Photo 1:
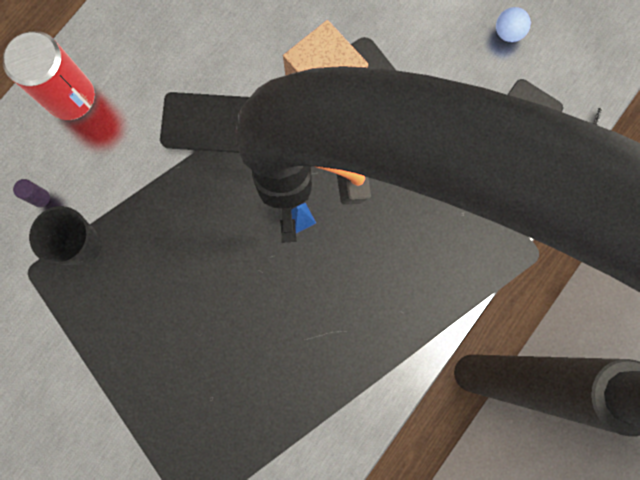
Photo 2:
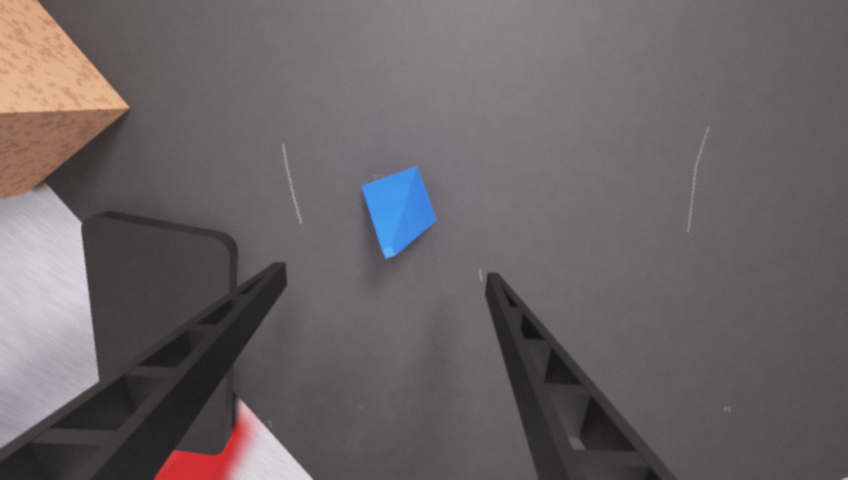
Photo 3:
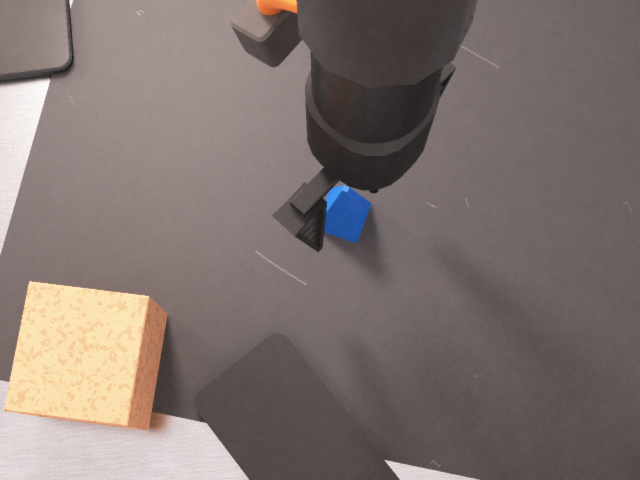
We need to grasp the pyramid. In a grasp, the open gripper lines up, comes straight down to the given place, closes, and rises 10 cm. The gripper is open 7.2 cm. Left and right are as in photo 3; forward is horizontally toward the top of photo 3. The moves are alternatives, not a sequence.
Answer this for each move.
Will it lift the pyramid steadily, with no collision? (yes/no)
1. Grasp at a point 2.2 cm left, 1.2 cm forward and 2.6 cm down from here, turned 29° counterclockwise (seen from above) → no
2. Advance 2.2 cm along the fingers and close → no
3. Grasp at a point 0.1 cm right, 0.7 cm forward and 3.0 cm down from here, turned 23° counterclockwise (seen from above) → yes
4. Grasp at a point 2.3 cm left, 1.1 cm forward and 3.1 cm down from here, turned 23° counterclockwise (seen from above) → no
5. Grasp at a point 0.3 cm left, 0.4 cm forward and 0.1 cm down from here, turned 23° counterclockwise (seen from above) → no
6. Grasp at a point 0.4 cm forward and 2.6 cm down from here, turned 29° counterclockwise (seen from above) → yes
